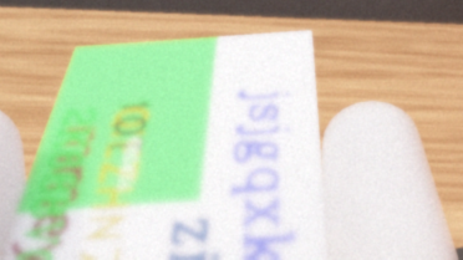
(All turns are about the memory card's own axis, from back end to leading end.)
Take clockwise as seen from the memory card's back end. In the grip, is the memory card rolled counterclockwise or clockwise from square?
counterclockwise

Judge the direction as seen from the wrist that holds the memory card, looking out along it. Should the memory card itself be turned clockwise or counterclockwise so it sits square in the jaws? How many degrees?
5° clockwise

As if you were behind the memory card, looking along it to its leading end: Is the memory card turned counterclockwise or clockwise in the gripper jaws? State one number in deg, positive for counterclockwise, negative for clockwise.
5
